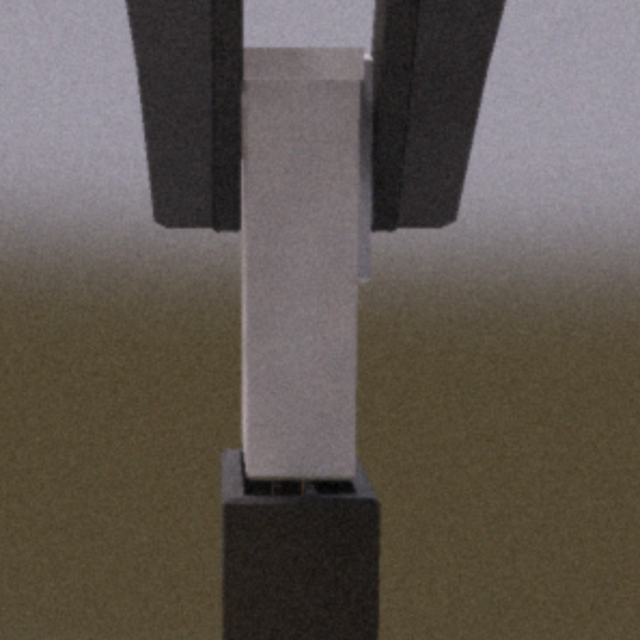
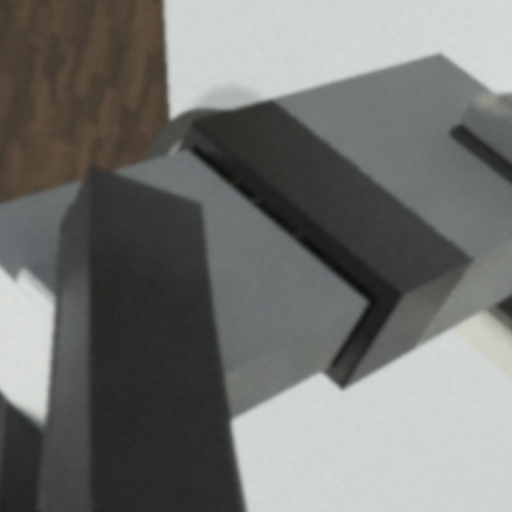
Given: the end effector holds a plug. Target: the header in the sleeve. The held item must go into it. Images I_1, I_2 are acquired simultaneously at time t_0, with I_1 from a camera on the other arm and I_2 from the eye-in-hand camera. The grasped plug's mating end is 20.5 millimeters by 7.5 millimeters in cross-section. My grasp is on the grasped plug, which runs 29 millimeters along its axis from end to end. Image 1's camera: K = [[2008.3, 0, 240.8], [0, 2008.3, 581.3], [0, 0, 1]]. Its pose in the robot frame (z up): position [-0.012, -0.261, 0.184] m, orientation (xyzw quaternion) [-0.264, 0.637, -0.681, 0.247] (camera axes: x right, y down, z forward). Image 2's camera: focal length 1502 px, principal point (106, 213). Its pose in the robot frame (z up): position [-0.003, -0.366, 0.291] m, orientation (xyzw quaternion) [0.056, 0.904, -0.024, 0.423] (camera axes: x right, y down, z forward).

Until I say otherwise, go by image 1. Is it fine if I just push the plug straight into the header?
Yes. It's lined up and straight, so push it straight in.
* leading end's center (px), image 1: (294, 458)
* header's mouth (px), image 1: (294, 471)
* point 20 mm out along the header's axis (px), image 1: (296, 197)
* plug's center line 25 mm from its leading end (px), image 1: (296, 112)
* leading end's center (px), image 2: (257, 257)
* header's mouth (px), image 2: (263, 254)
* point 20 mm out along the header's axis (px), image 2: (113, 315)
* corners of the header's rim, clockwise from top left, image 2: (194, 143), (379, 298), (334, 368), (158, 214)
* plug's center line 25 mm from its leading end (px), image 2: (60, 337)
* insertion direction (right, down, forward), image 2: [0.63, -0.21, 0.75]
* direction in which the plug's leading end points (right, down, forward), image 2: [0.63, -0.21, 0.75]
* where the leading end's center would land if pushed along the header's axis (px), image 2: (263, 254)
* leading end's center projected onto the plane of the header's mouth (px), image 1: (294, 471)
